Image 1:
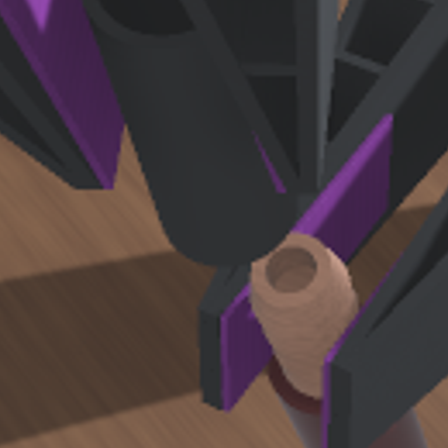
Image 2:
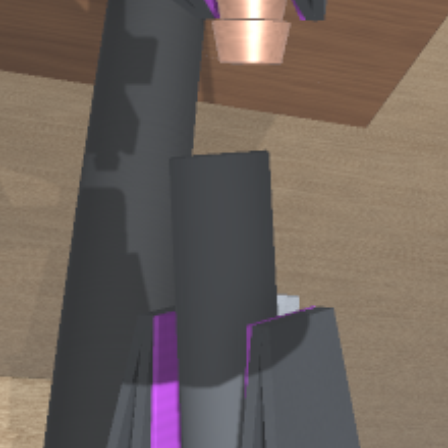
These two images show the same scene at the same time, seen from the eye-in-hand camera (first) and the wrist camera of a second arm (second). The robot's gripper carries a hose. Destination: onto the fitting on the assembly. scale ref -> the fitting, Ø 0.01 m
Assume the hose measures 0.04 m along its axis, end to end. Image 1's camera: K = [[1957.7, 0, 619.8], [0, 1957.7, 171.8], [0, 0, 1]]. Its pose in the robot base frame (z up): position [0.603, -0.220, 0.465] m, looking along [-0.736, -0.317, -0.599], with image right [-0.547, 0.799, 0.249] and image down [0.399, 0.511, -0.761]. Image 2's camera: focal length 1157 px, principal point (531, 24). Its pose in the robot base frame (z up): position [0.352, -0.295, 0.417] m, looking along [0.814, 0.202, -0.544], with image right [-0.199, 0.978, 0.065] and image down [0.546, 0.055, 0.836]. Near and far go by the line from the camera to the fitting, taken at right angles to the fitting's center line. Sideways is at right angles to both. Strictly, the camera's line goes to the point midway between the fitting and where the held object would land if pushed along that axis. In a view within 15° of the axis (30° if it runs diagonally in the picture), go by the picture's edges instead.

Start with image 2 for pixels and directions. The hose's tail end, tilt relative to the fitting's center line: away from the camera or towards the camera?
Towards
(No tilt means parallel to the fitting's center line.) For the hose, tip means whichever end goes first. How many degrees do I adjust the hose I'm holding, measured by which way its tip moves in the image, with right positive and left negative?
4°
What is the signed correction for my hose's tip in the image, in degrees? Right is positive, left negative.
4°
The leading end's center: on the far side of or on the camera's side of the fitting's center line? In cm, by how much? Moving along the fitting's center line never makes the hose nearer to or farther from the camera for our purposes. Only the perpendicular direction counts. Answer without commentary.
0.14 cm to the far side
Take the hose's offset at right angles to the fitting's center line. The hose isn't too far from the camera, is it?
Yes, it is.
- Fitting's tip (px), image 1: (291, 269)
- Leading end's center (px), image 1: (229, 205)
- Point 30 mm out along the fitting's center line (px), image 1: (227, 123)
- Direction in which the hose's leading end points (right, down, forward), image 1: [-0.06, 0.44, 0.90]
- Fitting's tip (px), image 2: (250, 63)
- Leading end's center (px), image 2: (219, 153)
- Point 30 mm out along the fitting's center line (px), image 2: (245, 296)
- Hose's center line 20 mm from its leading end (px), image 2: (227, 309)
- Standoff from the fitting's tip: 1.17 cm
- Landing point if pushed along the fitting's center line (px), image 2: (221, 63)
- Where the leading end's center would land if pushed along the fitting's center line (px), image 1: (253, 258)
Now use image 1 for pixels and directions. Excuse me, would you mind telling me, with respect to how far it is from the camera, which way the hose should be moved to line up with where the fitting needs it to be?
Nearer the camera
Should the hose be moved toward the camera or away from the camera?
toward the camera
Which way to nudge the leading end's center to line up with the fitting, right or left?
Right
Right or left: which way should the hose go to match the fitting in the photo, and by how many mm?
Right, 2.8 mm
